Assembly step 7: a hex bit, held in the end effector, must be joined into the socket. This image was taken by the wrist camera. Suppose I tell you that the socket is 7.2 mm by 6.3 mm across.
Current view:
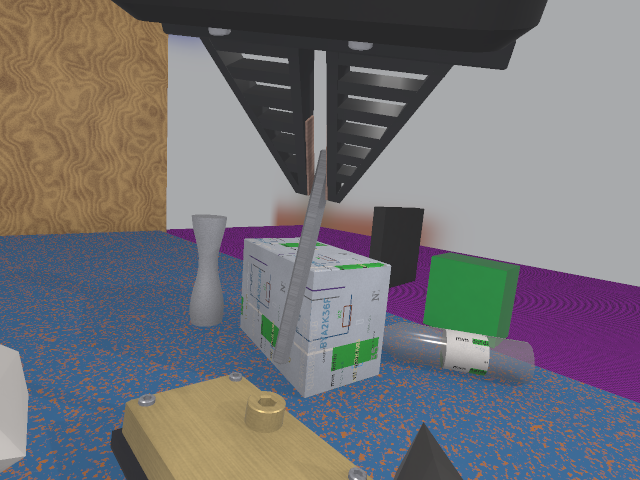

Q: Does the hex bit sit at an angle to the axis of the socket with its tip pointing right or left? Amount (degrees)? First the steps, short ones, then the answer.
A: Tip at [280, 360]
50 mm back along its center line: [309, 234]
If it were straight, that would be at [301, 232]
The difference has a component of 8.6 px right
At about 2.7 px/mm, that's 8.6 / 2.7 = 3.2 mm
Its back end leans asin(3.2 / 50) = 4° that way, so its tip points left
So: Left, 4 degrees
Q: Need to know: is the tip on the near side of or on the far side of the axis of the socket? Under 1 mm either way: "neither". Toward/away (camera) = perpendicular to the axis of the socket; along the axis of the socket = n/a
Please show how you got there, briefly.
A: Tip at [280, 360], socket at [266, 400]
Gap along the axis ≈ 15.5 mm
Pushed straight in, it lands at [273, 398]
Its miss has a component of 3.0 px to the far side
Scale that way ≈ 1.44 px/mm
Offset = 3.0 / 1.44 = 2.1 mm
So: Far side
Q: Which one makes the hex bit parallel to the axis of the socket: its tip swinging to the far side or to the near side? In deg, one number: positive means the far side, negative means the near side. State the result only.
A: -4
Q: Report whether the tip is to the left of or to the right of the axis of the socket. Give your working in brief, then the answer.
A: Tip at [280, 360], socket at [266, 400]
Gap along the axis ≈ 15.5 mm
Pushed straight in, it lands at [273, 398]
Its miss has a component of 6.6 px right
Scale that way ≈ 2.61 px/mm
Offset = 6.6 / 2.61 = 2.5 mm
So: Right
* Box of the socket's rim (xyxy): [257, 396, 275, 405]
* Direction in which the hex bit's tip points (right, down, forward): [-0.23, 0.96, 0.13]
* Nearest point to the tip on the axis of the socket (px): [273, 361]
